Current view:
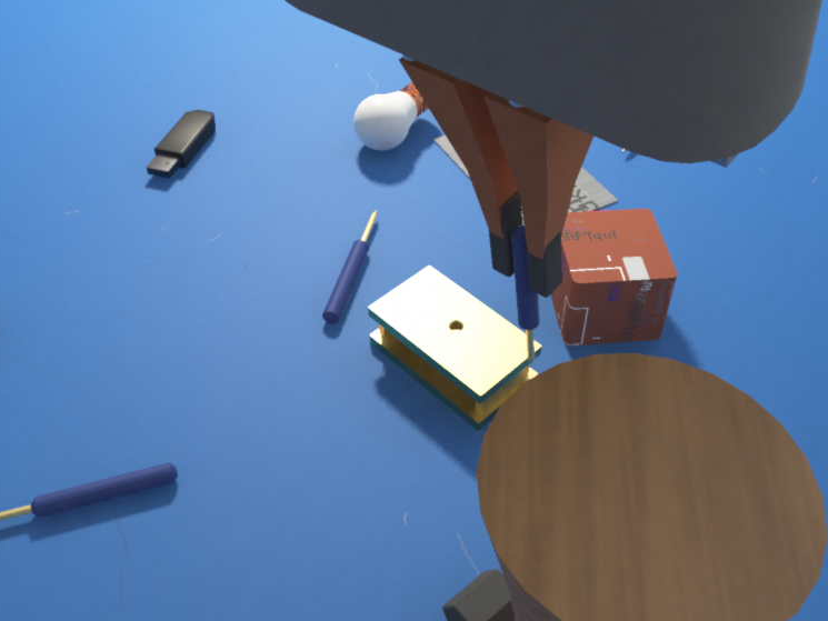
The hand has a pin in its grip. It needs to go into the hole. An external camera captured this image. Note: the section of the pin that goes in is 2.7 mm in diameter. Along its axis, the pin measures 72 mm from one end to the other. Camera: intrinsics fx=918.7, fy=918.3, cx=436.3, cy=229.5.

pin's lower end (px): x=531, y=364
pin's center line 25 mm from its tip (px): x=528, y=322
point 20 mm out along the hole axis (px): x=457, y=289
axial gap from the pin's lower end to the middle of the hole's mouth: 3 mm
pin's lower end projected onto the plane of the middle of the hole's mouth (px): x=531, y=368
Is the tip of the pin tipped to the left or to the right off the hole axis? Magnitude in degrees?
right, 7 degrees
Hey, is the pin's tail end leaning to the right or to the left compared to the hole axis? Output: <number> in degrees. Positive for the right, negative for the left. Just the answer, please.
-7
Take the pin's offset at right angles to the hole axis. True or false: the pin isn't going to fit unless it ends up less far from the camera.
False
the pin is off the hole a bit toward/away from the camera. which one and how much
toward, 18 mm
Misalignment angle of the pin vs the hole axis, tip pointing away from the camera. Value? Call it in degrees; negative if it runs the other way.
+5
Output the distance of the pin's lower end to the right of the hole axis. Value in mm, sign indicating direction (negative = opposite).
+29
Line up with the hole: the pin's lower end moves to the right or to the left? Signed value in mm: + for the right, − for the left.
-29
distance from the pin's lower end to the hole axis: 34 mm
